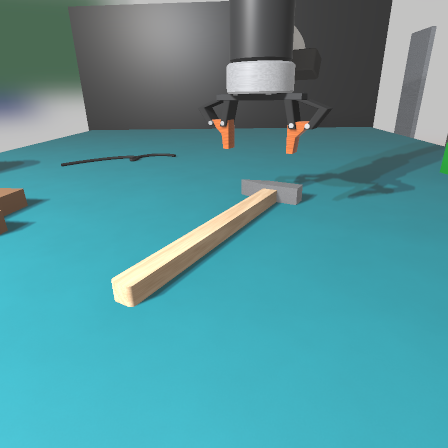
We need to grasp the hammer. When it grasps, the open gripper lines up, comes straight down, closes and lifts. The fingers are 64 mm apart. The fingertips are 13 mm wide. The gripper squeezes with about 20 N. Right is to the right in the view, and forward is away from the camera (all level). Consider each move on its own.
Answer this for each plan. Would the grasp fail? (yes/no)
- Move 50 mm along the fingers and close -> yes
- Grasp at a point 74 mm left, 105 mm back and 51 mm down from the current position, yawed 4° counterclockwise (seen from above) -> yes
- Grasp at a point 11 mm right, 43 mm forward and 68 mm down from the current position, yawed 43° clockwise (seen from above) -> yes
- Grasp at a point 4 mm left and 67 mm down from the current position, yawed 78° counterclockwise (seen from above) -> yes
